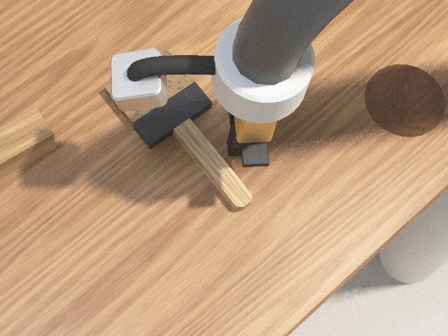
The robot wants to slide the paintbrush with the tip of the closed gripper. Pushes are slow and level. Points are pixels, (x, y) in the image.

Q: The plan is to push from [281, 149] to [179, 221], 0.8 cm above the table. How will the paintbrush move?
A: It slides, and turns clockwise by about 40° (seen from above).
